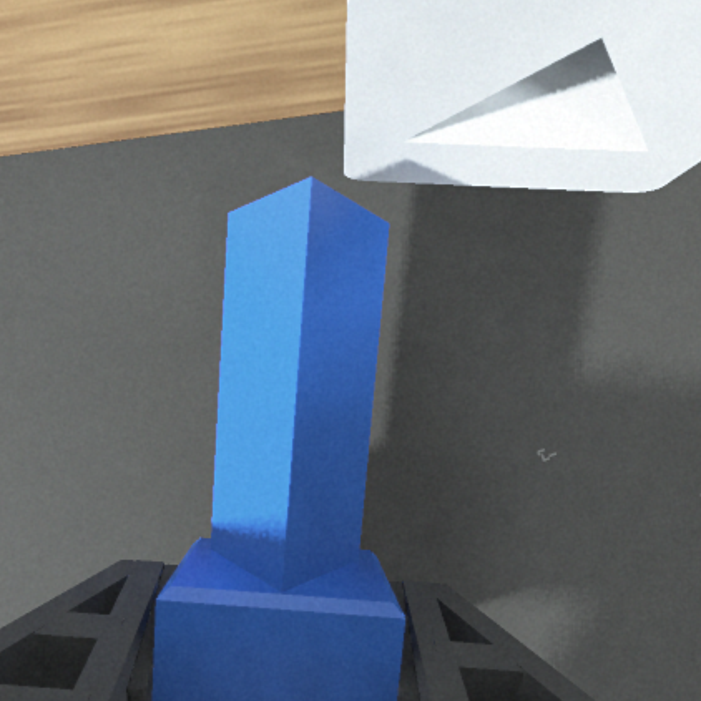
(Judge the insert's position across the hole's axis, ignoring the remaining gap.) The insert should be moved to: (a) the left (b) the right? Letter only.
b
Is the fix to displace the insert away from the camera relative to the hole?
No
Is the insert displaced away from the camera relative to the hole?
Yes
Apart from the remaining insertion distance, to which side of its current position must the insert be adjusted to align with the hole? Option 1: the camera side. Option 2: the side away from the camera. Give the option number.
1
